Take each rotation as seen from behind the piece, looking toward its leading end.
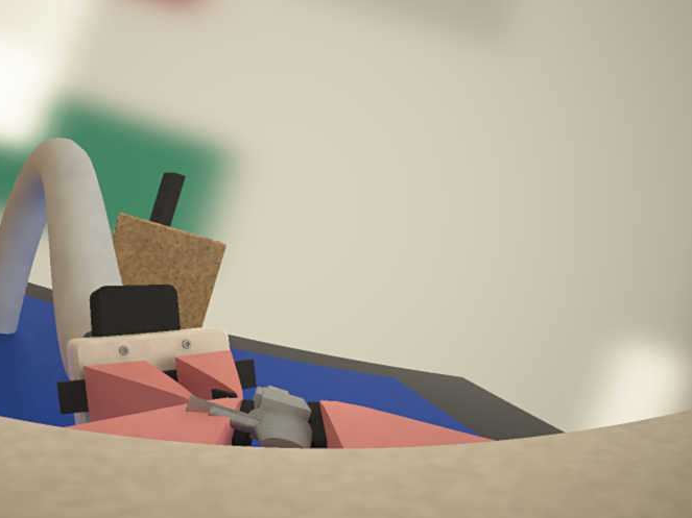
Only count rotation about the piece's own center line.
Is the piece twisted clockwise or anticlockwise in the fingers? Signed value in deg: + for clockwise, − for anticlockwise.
15
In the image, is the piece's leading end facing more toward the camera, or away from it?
away
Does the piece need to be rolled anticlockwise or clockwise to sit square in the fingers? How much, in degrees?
anticlockwise, 15°
